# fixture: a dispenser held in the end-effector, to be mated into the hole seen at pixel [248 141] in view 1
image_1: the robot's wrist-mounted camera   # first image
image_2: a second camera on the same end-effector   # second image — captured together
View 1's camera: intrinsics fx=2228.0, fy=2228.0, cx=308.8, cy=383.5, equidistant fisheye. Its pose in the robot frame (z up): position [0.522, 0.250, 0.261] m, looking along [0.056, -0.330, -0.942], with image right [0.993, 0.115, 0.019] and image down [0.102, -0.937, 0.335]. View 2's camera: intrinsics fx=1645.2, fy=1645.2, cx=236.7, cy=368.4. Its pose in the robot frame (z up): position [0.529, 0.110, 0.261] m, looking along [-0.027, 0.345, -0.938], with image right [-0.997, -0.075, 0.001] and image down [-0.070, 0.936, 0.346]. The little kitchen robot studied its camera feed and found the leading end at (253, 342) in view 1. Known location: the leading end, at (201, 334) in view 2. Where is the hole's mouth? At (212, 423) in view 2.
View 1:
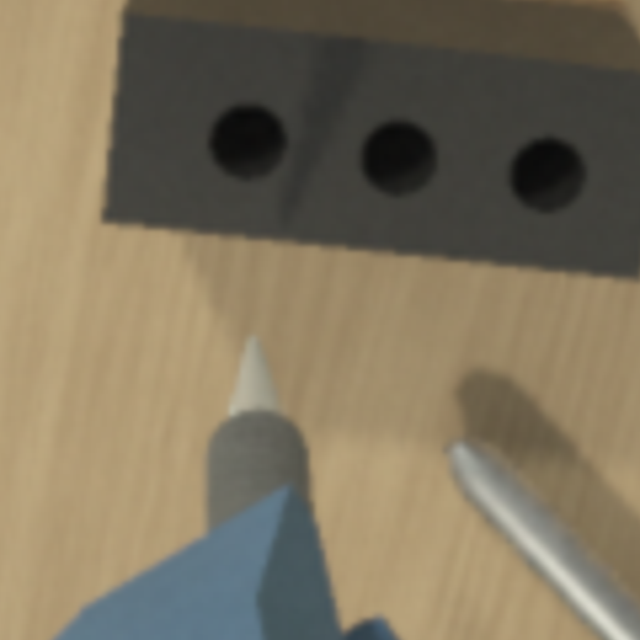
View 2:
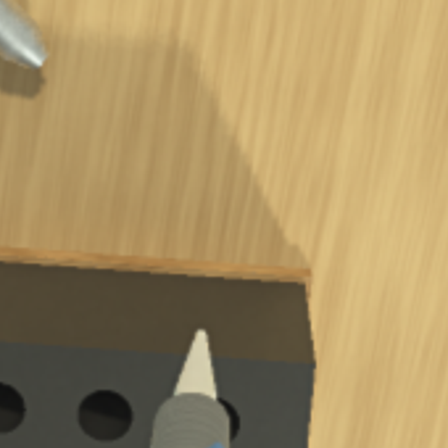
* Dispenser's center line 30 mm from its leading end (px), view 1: (257, 451)
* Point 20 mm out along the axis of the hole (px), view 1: (246, 192)
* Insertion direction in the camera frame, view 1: [-0.02, -0.33, 0.94]
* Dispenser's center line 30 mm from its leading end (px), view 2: (192, 422)
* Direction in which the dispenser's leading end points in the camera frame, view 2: [0.01, -0.36, 0.93]
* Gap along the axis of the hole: 12 mm
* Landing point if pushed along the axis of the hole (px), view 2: (202, 307)
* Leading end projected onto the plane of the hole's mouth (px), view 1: (254, 306)
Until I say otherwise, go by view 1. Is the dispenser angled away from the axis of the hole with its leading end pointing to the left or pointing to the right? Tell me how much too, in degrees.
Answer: Left, 1°
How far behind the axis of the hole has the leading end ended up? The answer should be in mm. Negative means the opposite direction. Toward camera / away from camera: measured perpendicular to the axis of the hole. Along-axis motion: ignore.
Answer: 17
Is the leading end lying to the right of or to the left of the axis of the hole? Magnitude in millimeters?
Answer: Right, 1 mm
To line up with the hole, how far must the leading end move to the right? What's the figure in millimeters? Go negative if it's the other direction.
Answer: -1
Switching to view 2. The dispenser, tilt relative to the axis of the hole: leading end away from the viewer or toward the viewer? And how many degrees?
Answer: Toward, 1°
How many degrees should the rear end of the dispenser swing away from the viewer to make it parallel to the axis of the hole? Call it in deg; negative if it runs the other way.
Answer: -1
